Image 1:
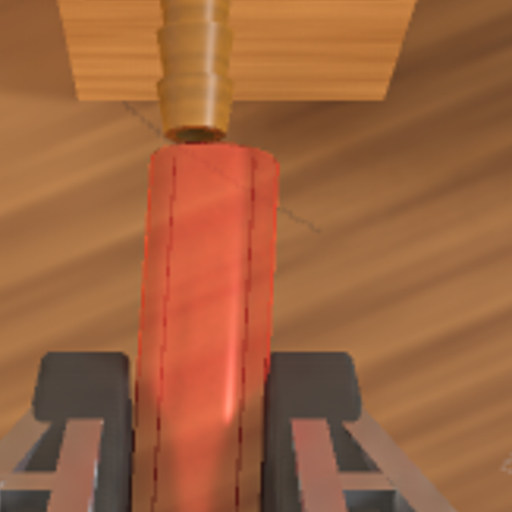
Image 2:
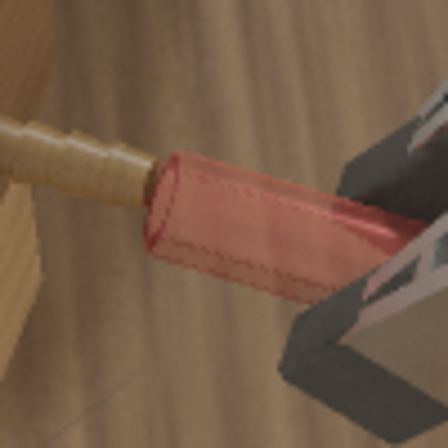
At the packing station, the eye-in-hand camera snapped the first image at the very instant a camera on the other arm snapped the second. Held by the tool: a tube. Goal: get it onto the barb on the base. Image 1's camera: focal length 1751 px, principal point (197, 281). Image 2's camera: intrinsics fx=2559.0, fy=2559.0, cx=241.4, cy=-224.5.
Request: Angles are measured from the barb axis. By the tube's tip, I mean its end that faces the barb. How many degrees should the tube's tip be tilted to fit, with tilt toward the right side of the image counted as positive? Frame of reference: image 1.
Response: -3.3°

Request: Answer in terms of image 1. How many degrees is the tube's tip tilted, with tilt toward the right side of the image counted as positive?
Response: 3.3°

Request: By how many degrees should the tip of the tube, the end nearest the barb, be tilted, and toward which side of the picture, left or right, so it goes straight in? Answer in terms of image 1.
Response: 3.3° to the left

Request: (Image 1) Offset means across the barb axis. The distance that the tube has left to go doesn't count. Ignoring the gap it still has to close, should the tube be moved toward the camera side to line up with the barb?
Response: Yes

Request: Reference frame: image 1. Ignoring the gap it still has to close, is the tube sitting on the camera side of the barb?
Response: No

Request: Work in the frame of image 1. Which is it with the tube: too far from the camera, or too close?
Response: Too far from the camera, 5.1 mm.

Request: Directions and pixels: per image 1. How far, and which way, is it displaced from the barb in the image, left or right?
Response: 1.5 mm right

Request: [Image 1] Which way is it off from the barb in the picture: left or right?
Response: Right
